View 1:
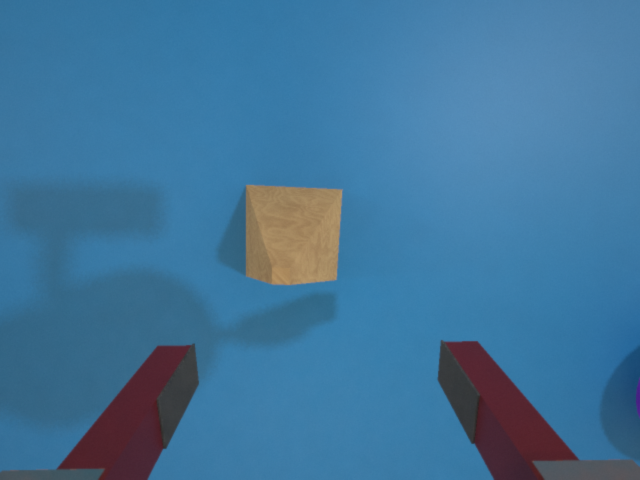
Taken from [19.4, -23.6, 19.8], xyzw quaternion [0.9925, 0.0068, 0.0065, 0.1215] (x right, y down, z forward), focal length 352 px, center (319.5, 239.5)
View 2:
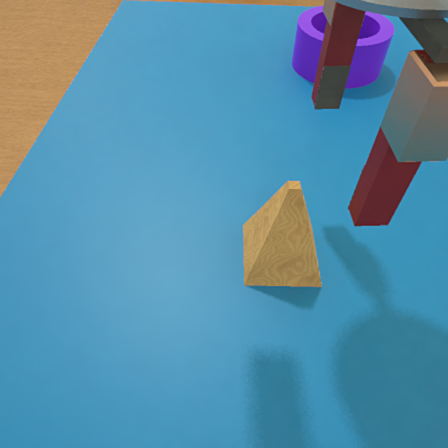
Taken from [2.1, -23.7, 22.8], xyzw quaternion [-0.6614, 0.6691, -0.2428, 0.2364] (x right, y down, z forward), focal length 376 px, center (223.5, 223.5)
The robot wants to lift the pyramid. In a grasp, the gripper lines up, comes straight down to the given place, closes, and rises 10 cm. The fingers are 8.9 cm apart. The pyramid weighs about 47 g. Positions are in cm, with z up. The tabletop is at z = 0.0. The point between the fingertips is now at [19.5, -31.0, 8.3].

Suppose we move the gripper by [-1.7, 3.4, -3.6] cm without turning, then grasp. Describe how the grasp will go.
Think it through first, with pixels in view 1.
Open fingertips: [178, 248] and [379, 246]
Their height above the table: 4.7 cm
Way in: clear.
The fingers overlap it by 2.4 cm from their tips.
Width at the pads: 2.2 cm
Once gripped, the pads press on it about 20° from head-on.
Weight: about 47 g
Center of mass: [290, 242], 0.4 cm horizontally from the middle of where it's gripped
The pads can hold that.
Answer: It's held firmly, and lifts cleanly.

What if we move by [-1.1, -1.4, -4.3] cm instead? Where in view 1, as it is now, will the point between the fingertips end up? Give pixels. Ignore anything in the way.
[296, 336]

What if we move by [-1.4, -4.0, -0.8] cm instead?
[282, 435]

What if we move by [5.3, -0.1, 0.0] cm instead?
[462, 364]

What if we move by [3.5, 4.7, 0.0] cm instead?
[422, 240]

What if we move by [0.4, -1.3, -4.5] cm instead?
[325, 334]

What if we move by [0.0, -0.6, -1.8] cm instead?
[317, 349]

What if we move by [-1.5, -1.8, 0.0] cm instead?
[279, 403]
